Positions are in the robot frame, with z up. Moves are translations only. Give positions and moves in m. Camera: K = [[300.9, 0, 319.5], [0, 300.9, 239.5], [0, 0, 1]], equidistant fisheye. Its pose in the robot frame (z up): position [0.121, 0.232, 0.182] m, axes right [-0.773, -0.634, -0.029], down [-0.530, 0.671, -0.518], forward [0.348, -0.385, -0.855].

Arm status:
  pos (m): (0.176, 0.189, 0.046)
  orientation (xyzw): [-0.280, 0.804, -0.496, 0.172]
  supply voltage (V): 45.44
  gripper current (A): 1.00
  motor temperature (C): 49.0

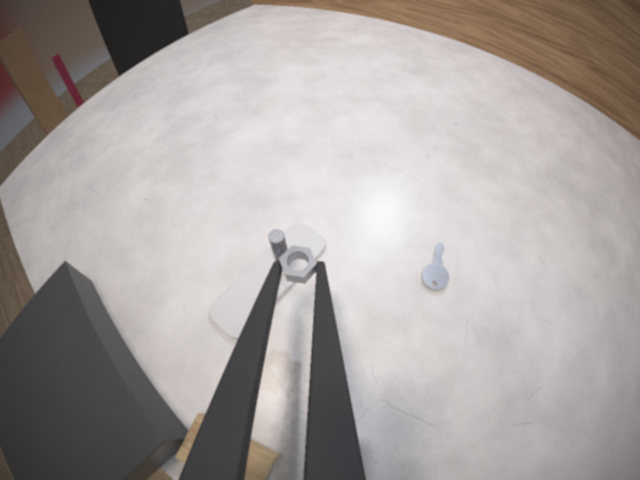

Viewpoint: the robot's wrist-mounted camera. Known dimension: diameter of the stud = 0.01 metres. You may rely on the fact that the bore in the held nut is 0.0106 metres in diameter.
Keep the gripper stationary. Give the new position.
(0.176, 0.189, 0.046)
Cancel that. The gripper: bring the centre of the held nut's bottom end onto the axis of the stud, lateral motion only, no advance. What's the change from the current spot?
(0.027, -0.010, 0.000)
